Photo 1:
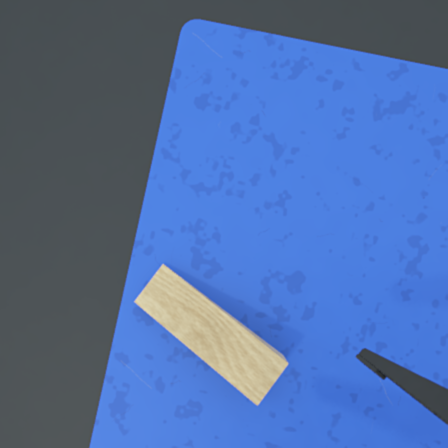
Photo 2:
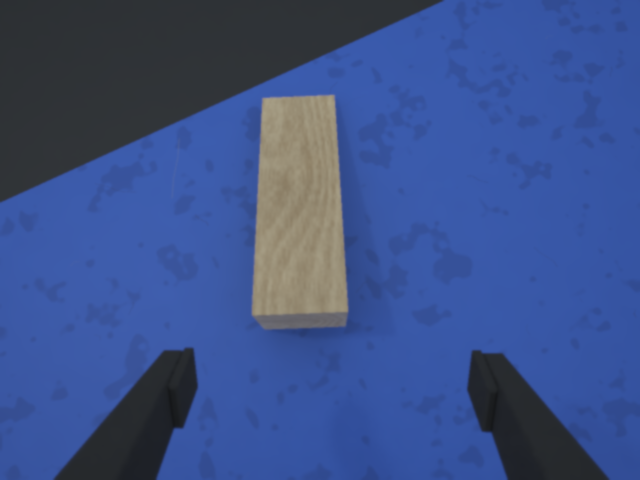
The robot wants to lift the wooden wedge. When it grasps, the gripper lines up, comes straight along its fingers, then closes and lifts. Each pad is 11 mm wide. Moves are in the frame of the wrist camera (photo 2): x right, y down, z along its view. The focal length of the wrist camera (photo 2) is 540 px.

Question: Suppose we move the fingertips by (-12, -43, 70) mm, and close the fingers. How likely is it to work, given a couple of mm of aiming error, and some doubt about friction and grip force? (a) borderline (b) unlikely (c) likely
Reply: c

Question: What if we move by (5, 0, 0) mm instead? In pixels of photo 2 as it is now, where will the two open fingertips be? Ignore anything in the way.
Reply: (217, 366) and (489, 369)

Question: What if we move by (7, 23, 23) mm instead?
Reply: (242, 430) and (471, 433)

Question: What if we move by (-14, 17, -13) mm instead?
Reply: (115, 465) and (419, 469)

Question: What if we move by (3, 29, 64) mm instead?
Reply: (245, 407) and (425, 409)
